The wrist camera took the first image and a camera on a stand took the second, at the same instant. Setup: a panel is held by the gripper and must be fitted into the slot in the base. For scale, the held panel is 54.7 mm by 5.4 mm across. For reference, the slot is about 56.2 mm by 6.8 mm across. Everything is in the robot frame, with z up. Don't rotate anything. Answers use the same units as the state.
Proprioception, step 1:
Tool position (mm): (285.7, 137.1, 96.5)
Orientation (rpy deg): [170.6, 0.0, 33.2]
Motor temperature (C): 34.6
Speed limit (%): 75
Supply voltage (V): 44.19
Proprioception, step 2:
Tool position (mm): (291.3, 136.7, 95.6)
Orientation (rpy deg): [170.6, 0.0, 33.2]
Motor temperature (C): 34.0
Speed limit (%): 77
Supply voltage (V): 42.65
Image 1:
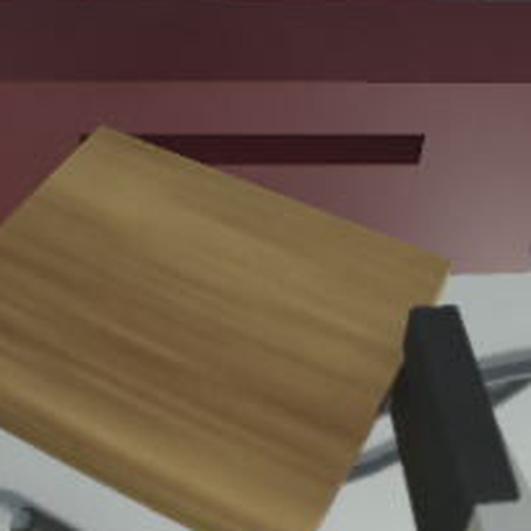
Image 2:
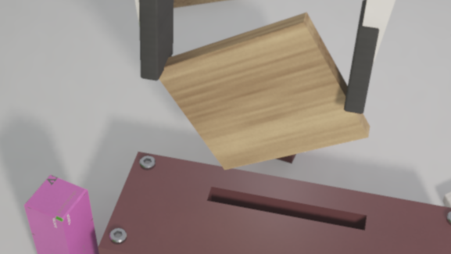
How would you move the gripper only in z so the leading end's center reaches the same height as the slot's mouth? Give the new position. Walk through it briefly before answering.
Now at (291.3, 136.7, 95.6)
Move by (0.0, 0.0, -21.1)
x: 291.3 + 0.0 = 291.3
y: 136.7 + 0.0 = 136.7
z: 95.6 - 21.1 = 74.5
Final answer: (291.3, 136.7, 74.5)
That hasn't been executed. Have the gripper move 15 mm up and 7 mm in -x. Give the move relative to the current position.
(-7.0, 0.0, 15.0)
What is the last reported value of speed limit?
77%
